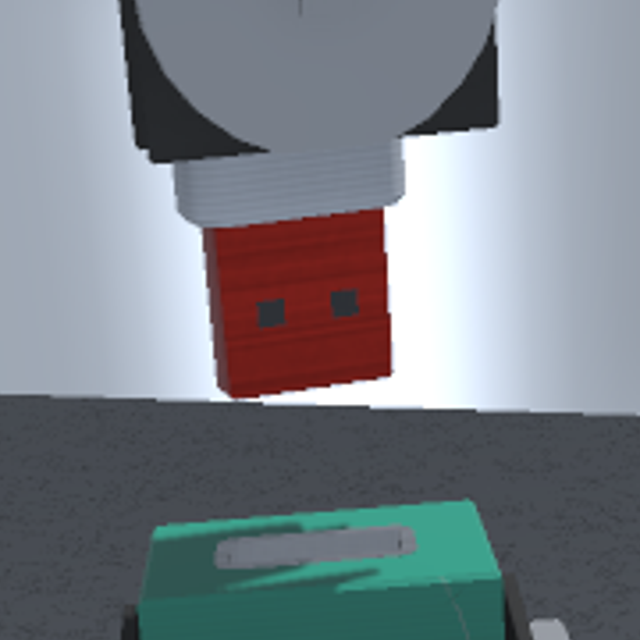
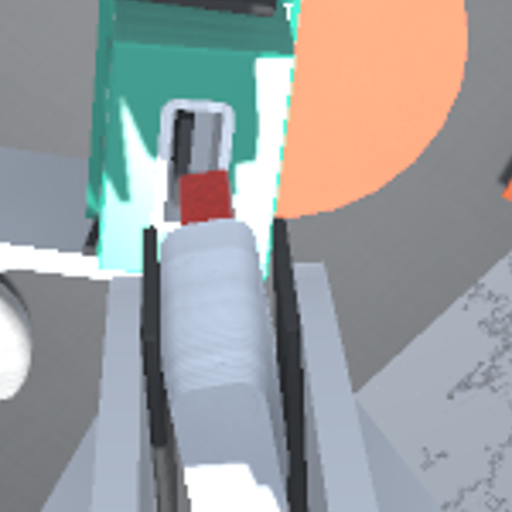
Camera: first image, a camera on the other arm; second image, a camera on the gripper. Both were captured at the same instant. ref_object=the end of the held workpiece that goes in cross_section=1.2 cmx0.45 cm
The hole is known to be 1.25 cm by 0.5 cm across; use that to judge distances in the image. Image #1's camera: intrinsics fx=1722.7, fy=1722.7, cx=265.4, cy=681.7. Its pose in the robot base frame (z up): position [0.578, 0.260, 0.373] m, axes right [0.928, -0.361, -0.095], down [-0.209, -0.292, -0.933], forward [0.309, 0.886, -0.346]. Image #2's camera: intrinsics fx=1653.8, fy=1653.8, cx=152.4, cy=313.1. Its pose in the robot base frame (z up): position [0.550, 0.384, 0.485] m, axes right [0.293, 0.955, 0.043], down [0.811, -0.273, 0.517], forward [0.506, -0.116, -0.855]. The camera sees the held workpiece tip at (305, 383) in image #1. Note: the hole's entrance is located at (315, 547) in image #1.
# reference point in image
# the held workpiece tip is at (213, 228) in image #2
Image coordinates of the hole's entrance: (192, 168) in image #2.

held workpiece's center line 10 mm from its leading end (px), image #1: (293, 240)
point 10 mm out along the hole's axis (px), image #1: (304, 412)
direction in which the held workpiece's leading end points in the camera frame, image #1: [0.09, 0.92, 0.39]
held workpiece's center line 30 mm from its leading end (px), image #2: (226, 414)
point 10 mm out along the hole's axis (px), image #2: (194, 216)
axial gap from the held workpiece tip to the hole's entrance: 12 mm
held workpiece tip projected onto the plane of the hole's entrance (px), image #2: (210, 171)
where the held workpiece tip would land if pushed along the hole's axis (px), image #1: (317, 539)

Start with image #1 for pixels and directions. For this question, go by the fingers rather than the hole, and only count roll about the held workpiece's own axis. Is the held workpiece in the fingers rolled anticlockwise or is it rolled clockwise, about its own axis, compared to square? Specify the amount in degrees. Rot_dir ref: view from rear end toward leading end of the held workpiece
anticlockwise, 6°

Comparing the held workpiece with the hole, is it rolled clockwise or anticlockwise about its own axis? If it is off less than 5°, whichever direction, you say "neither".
anticlockwise

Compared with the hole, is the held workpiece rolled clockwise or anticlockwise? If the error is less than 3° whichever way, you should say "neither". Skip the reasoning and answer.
anticlockwise
